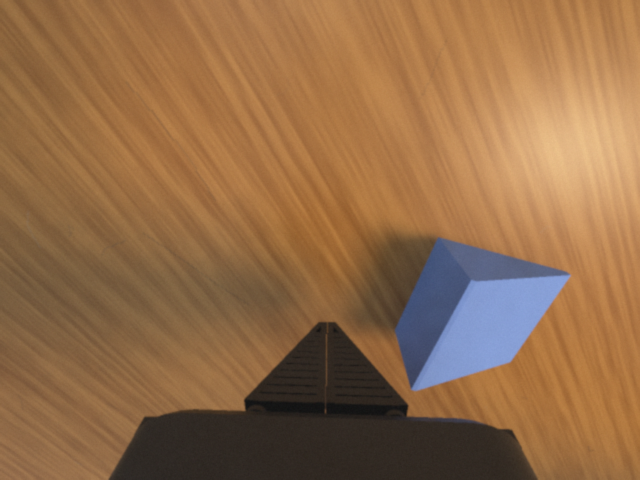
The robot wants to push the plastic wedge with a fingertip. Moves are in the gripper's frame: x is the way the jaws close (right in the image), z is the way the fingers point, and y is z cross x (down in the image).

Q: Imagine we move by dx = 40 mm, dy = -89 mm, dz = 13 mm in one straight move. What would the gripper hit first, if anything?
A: Nothing

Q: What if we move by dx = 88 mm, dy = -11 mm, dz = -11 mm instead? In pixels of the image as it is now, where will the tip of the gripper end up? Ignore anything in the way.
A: (568, 336)

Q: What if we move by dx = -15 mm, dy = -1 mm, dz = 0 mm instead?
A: (291, 331)

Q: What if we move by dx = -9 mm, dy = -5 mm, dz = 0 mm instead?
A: (305, 324)
